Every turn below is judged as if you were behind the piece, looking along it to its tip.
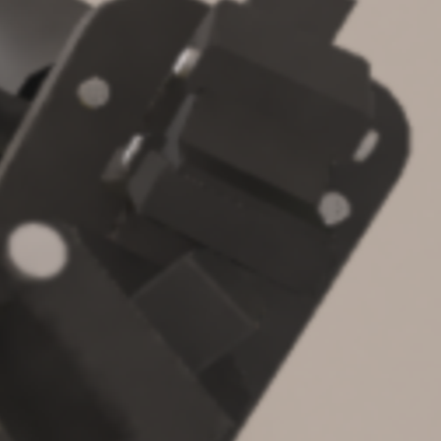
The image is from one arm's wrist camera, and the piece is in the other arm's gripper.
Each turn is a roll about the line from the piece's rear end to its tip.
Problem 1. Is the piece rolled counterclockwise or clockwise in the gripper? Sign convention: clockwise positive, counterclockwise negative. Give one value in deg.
-20
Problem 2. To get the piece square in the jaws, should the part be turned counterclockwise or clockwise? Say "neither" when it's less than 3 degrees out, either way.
clockwise
